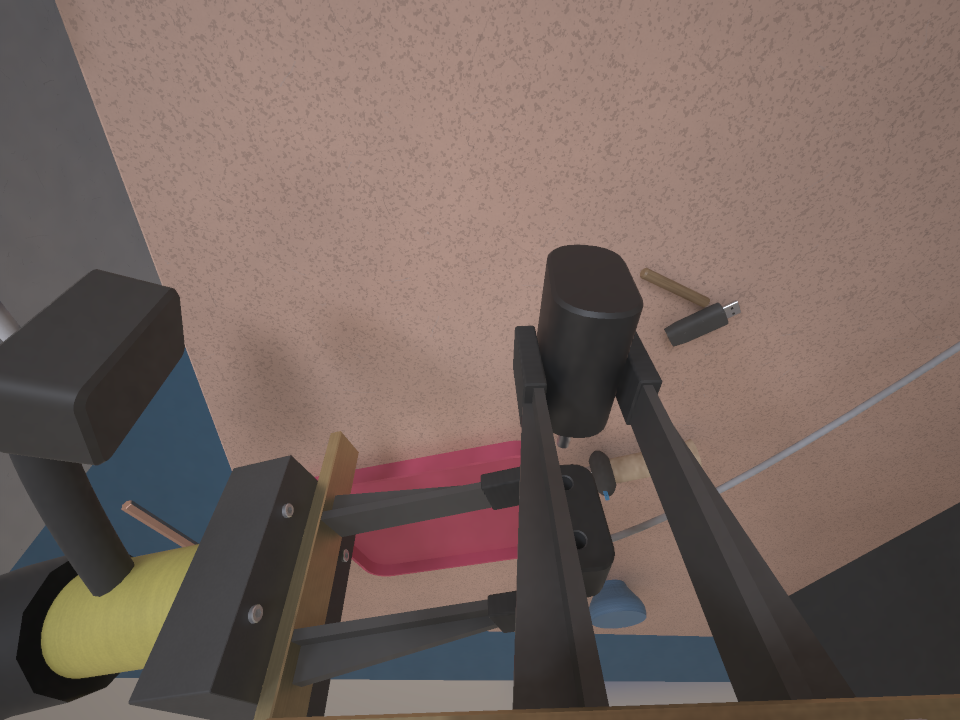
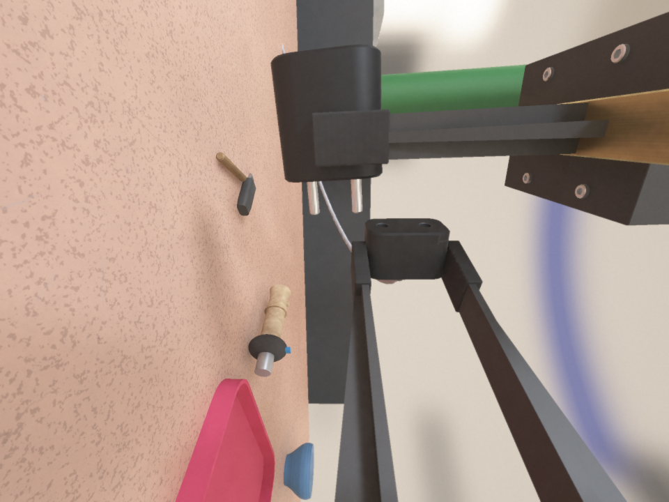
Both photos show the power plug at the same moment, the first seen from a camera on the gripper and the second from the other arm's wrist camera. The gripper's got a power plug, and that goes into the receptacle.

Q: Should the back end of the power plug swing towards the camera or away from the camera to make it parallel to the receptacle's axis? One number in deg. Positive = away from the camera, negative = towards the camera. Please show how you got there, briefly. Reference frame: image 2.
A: If it were straight, the power plug would be seen about 73° from end-on
It's seen about 78° from end-on
Its back end leans 78 - 73 = 5° away from the camera, so its leading end points towards the camera
Final answer: -5
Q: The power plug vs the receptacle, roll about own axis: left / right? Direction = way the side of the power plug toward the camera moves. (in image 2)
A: Left
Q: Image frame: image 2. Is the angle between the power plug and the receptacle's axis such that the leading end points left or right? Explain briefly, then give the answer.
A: Leading end at (335, 212)
50 mm back along its center line: (327, 84)
If it were straight, that would be at (335, 83)
The difference has a component of 9.0 px left
At about 2.62 px/mm, that's 9.0 / 2.62 = 3.4 mm
Its back end leans asin(3.4 / 50) = 4° that way, so its leading end points right
Final answer: Right
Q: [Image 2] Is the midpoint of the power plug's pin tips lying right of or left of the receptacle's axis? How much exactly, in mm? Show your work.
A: Leading end at (335, 212), receptacle at (404, 224)
Gap along the axis ≈ 5.1 mm
Pushed straight in, it lands at (336, 223)
Its miss has a component of 68.0 px left
Scale that way ≈ 2.26 px/mm
Offset = 68.0 / 2.26 = 30.1 mm
Final answer: Left, 30.1 mm
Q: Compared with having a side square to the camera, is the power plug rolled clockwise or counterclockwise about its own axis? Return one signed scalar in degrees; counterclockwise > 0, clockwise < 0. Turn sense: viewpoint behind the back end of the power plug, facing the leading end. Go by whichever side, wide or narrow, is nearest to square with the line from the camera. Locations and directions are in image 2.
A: -8
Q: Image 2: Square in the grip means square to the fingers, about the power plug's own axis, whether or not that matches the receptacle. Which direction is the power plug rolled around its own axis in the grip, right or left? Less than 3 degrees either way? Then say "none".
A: Left
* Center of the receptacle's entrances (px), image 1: (570, 509)
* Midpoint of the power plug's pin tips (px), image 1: (560, 423)
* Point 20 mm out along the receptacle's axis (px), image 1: (577, 474)
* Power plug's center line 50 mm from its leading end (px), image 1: (585, 303)
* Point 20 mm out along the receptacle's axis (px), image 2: (408, 179)
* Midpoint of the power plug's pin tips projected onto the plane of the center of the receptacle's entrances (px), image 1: (559, 432)
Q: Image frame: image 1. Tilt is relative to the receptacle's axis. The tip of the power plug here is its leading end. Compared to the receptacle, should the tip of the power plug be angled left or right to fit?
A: Right.
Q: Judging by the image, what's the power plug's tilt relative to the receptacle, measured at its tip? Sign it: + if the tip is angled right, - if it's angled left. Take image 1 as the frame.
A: -3°
